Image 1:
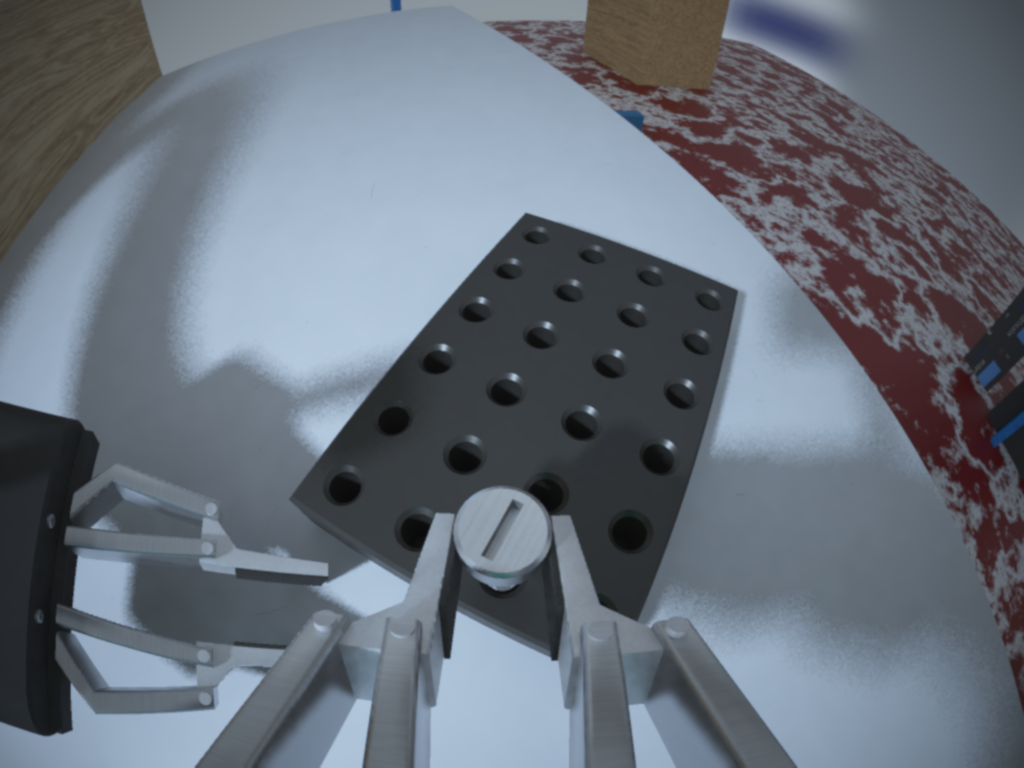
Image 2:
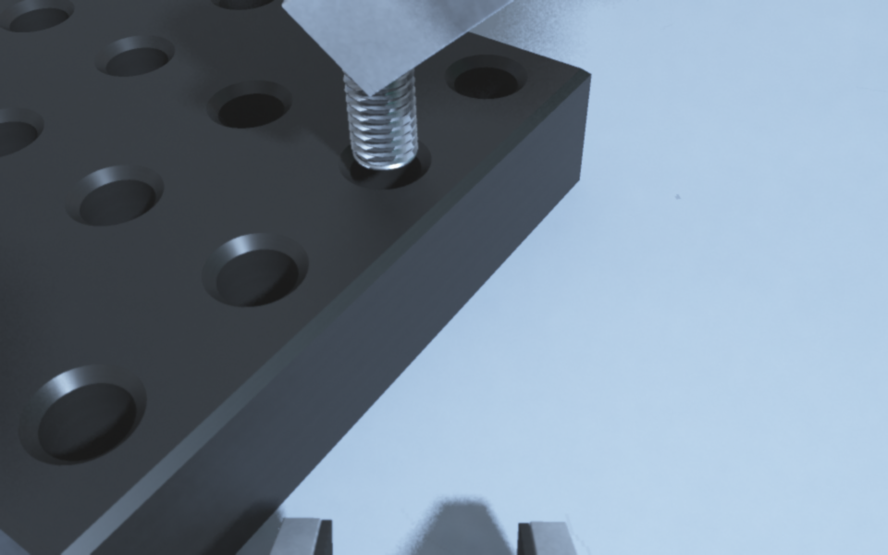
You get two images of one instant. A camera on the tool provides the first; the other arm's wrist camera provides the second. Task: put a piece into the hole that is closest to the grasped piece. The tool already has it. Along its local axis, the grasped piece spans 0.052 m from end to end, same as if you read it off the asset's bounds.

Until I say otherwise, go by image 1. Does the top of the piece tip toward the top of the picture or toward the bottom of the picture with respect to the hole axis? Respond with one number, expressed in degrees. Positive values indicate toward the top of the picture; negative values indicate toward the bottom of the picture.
0
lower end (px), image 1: (502, 574)
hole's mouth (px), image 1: (502, 574)
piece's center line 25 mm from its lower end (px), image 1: (502, 556)
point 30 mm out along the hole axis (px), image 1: (503, 553)
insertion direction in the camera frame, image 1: [-0.02, 0.57, 0.82]
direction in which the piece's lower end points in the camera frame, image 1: [-0.02, 0.57, 0.82]
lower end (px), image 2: (385, 152)
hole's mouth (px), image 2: (385, 160)
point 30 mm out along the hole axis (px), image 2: (371, 6)
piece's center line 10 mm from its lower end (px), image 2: (381, 104)
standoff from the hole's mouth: 2 mm
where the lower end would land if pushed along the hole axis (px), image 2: (386, 161)
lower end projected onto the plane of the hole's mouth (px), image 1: (502, 575)
